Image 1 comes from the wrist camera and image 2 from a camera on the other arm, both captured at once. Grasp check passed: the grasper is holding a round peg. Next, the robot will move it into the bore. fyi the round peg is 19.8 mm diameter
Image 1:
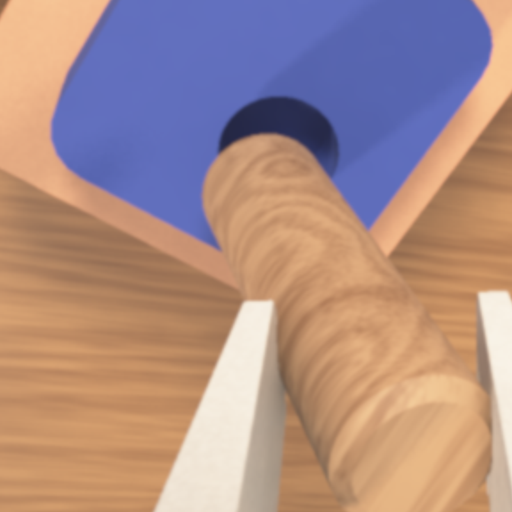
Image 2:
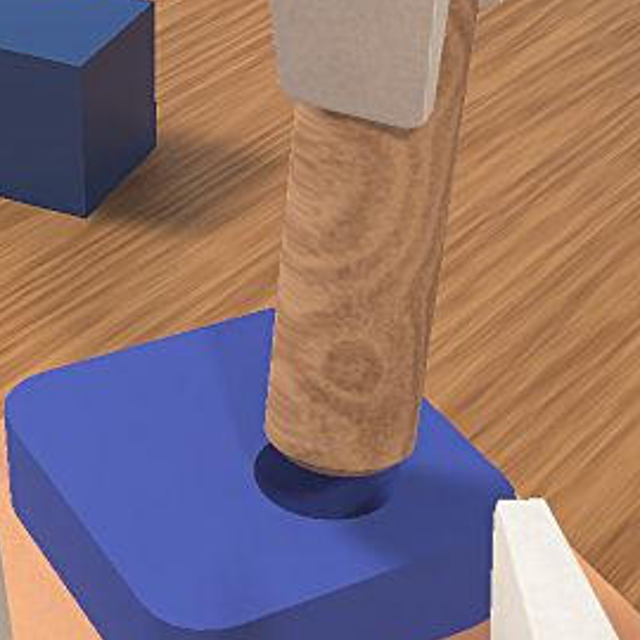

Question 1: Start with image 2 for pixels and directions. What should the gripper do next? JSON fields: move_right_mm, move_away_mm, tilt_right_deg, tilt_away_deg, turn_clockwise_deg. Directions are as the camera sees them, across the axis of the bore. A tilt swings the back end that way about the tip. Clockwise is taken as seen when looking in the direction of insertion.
{"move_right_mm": -1.2, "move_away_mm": 4.2, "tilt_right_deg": -2, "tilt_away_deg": -10, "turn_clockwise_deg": 0}
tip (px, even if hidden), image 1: [261, 188]
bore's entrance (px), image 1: [279, 153]
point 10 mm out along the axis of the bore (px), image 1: [282, 178]
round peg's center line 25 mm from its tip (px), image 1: [300, 254]
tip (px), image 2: [338, 447]
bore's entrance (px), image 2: [327, 472]
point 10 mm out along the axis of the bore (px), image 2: [331, 412]
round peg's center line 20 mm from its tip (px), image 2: [355, 306]
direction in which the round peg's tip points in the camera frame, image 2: [-0.11, 0.87, 0.49]
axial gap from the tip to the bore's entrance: 7.6 mm
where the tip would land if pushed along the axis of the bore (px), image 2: [335, 492]
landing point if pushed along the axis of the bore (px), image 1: [259, 169]

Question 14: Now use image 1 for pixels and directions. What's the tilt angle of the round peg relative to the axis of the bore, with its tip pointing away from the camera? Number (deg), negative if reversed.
1.0

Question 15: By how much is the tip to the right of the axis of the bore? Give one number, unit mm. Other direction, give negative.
-3.6

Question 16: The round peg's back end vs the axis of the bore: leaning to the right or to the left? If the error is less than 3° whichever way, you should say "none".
right

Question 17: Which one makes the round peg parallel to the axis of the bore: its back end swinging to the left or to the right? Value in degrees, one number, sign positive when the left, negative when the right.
10.6
